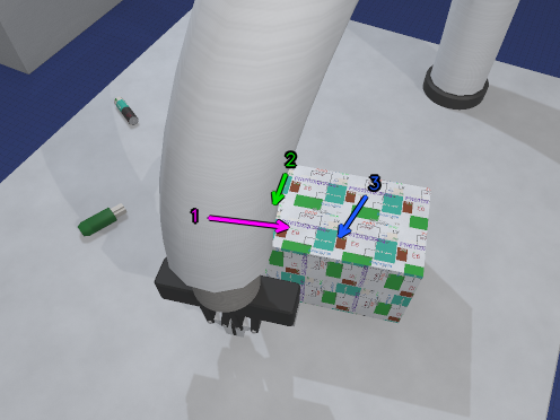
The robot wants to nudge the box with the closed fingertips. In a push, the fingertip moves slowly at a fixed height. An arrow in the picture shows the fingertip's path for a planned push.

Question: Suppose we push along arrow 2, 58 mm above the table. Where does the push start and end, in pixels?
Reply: From (285, 174) to (274, 202)

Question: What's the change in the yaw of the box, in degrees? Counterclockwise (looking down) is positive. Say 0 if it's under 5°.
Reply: 14
